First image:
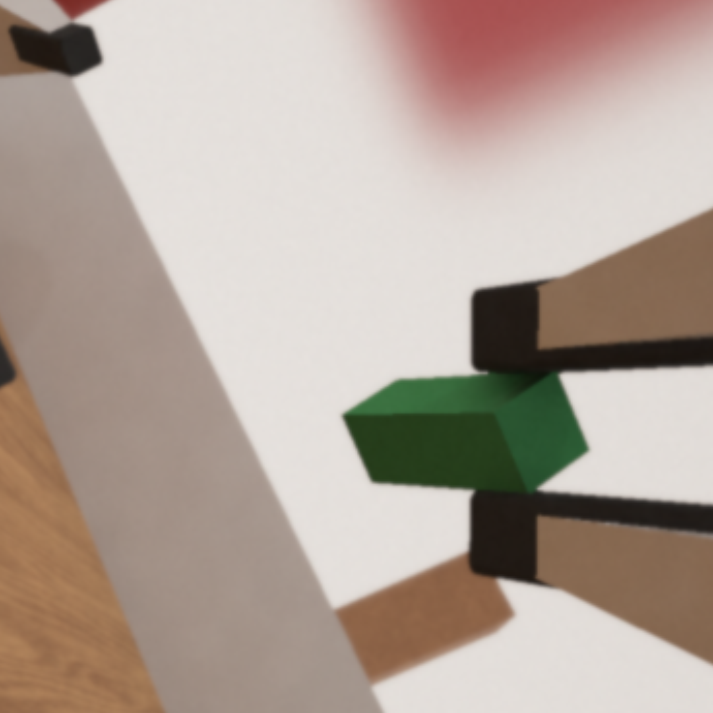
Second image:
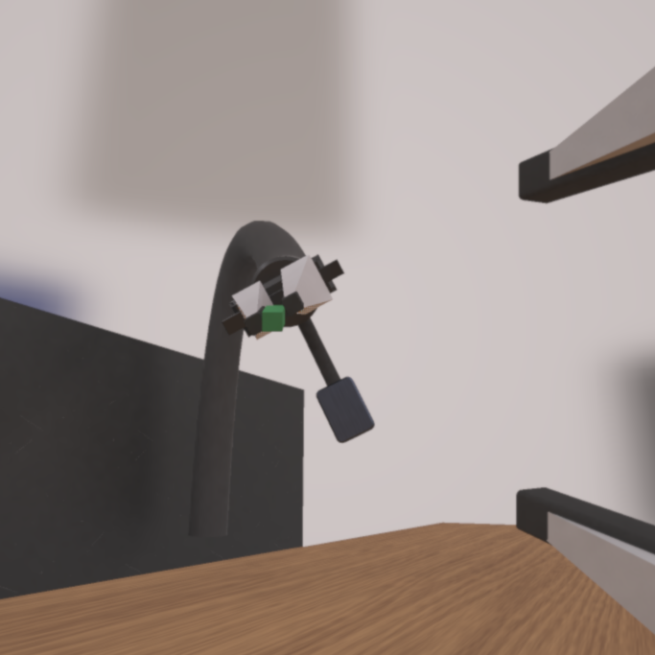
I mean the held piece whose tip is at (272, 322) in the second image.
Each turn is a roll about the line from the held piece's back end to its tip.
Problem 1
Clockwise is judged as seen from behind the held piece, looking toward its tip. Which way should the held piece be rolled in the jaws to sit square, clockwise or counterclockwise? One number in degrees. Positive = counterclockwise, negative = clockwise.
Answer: -29

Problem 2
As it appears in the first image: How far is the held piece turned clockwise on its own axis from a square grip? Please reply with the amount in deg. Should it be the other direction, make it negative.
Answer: -29
